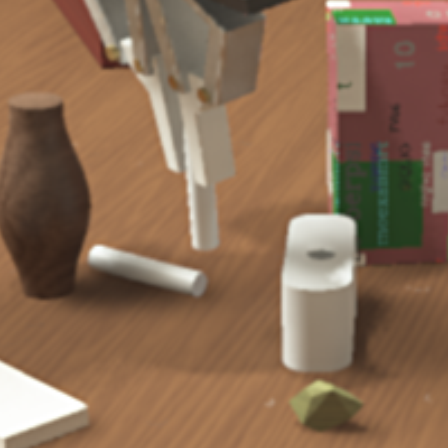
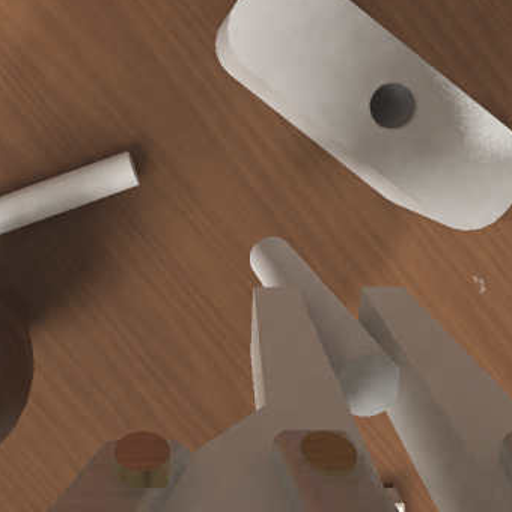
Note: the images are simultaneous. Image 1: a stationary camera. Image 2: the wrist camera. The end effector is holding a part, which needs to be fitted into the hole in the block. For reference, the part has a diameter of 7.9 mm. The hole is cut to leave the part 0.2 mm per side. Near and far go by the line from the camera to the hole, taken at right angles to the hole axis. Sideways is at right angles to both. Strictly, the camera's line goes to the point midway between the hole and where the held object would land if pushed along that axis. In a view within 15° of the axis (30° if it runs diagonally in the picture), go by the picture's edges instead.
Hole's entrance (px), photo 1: (321, 253)
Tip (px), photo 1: (206, 243)
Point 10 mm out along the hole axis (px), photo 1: (321, 224)
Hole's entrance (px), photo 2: (393, 105)
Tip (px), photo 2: (271, 257)
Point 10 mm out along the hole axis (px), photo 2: (415, 106)
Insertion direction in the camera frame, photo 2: [0.00, -0.07, 1.00]
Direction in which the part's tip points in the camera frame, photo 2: [-0.10, -0.18, 0.98]
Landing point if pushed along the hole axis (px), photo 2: (268, 254)
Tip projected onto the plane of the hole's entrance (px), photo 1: (206, 251)
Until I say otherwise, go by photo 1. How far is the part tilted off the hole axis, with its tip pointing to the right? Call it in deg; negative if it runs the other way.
2
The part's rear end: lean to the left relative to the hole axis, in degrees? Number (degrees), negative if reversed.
2
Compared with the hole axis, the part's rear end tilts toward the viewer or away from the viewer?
Toward
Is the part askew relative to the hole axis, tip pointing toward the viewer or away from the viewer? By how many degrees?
Away, 8°
